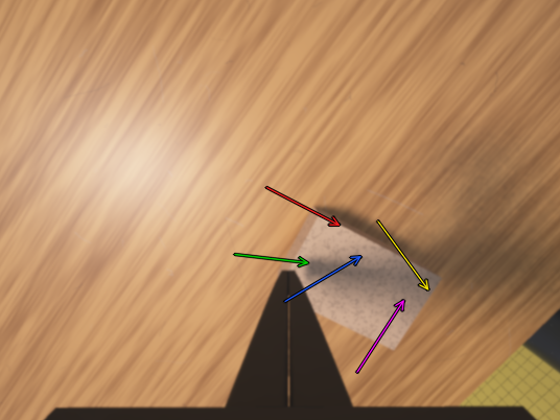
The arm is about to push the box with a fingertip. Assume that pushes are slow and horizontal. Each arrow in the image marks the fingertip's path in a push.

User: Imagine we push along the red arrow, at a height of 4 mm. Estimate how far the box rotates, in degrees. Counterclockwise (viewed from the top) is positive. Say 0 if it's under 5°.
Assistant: -18
